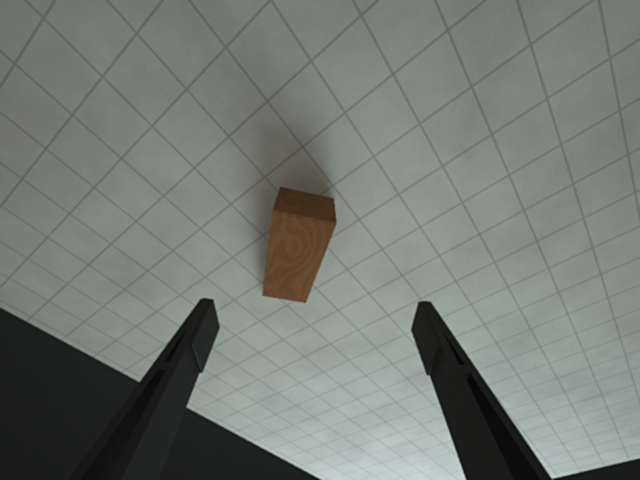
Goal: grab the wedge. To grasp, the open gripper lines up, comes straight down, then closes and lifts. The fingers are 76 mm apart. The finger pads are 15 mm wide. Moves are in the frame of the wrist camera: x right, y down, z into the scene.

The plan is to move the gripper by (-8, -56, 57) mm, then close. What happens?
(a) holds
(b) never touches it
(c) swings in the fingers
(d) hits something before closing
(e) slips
e

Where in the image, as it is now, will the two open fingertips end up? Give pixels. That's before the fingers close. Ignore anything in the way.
(238, 192) and (367, 194)

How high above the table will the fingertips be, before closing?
16 mm

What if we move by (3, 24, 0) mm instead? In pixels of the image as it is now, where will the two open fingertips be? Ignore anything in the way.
(225, 376) and (422, 378)

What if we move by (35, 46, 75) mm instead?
(312, 353) and (429, 355)

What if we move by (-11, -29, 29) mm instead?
(217, 238) and (372, 241)

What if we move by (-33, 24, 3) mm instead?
(137, 371) and (329, 373)

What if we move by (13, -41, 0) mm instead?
(250, 206) and (447, 209)

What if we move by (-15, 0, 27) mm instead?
(206, 298) and (364, 300)

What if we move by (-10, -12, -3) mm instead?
(186, 282) and (389, 285)

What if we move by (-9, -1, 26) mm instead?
(219, 297) and (378, 299)
